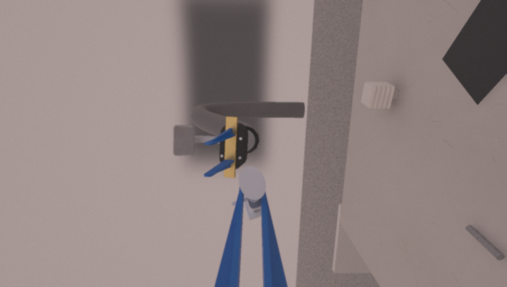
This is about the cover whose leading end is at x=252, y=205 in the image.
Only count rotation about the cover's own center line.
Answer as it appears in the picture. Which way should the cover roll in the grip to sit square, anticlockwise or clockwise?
clockwise

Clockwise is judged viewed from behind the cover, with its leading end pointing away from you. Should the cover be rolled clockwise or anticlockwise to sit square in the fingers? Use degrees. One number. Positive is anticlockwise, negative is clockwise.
-19

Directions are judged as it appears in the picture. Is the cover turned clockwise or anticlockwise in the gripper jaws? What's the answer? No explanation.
anticlockwise
